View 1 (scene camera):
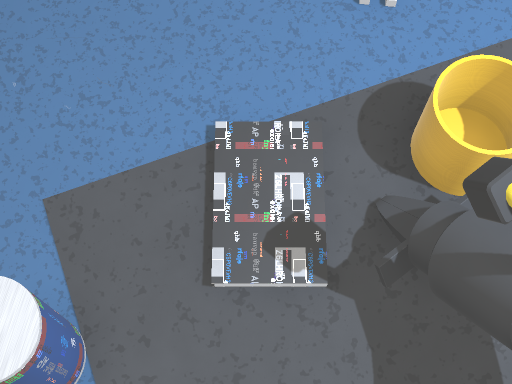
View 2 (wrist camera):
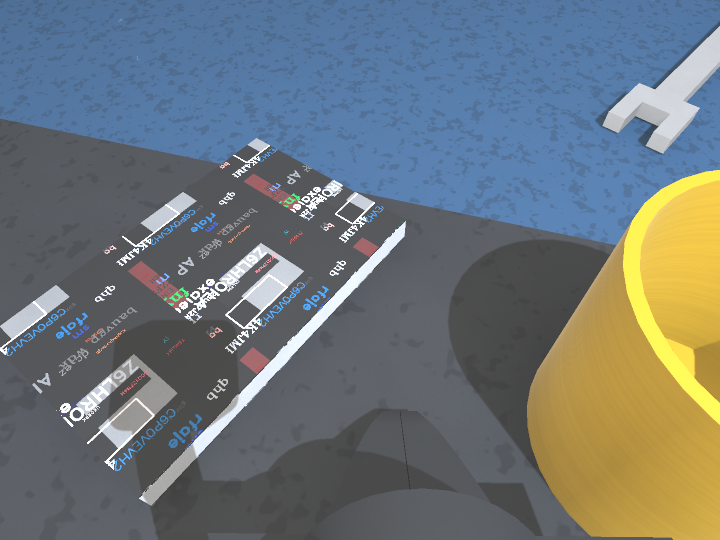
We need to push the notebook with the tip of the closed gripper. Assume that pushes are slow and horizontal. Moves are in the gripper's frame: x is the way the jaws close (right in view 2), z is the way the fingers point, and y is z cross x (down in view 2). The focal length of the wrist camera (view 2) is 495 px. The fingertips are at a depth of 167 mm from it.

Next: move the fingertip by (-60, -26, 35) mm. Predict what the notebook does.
It slides along with almost no turn.

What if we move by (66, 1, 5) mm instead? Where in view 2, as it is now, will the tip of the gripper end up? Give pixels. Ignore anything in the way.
(591, 412)

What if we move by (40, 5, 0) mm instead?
(516, 429)
